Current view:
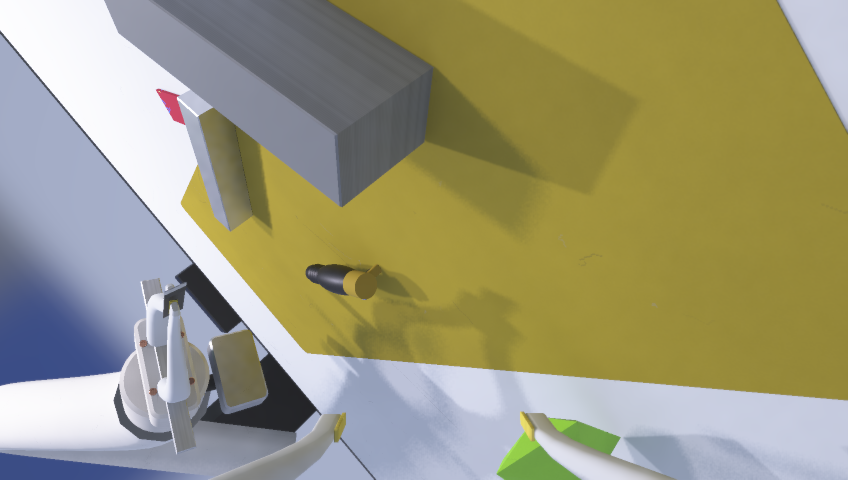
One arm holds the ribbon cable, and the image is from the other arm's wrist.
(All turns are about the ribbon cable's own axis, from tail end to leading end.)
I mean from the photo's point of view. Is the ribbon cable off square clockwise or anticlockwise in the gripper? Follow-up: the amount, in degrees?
anticlockwise, 16°
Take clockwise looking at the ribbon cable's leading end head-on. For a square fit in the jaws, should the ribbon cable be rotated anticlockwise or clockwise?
clockwise
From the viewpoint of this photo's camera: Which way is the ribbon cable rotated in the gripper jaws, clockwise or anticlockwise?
anticlockwise
